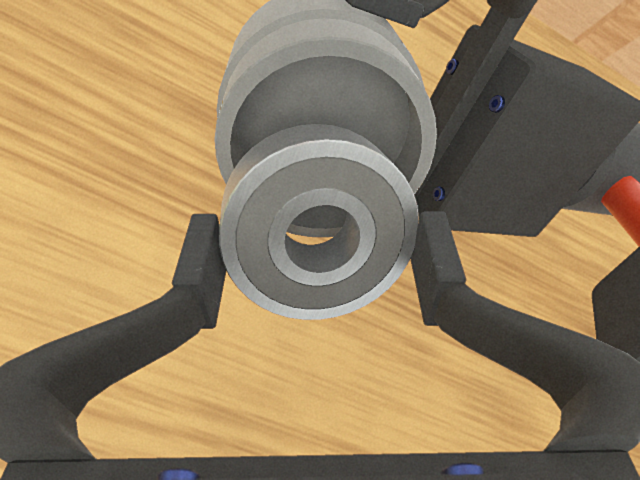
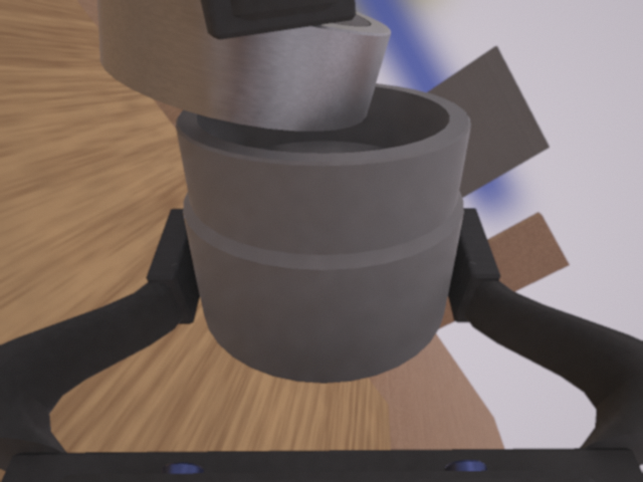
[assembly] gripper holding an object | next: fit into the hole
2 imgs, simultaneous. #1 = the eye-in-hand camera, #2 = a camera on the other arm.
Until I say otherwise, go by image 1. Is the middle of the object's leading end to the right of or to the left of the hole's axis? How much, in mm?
4.7 mm left
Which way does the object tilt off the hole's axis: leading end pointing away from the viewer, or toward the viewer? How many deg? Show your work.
If it were straight, the object would be seen about 37° from end-on
It's seen about 26° from end-on
Its rear end leans 37 - 26 = 11° toward the viewer, so its leading end points away from the viewer
So: 11 deg away
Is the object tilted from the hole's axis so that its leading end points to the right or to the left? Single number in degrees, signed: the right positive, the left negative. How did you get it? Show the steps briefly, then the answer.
Leading end at (313, 214)
10 mm back along its center line: (320, 233)
If it were straight, that would be at (315, 241)
The difference has a component of 5.6 px to the right
At about 4.42 px/mm, that's 5.6 / 4.42 = 1.3 mm
Its rear end leans asin(1.3 / 10) = 7° that way, so its leading end points to the left
So: -7
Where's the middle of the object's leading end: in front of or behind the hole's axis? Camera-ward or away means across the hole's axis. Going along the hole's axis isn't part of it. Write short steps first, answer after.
Image 1: leading end at (313, 214), hole at (327, 154)
Image 2: leading end at (244, 78), hole at (323, 109)
Let g be the gap along the axis, d the offset away from image 1's camera, and s the offset to the right in image 1
s ≈ -4.7 mm
In image 1 it looks 13.7 mm out along the axis: 0.49 g + 0.87 d + 0.04 s = 13.7
In image 2 it looks 5.1 mm out along the axis: 0.97 g - 0.11 d - 0.23 s = 5.1
Solving: g = 5.6 mm, d = 12.8 mm
So: behind
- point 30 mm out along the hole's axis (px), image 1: (338, 237)
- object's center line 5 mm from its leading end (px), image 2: (248, 48)
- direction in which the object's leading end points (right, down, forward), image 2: [-0.24, 0.81, 0.54]
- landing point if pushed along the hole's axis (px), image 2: (247, 111)
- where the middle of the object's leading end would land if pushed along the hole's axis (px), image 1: (312, 201)
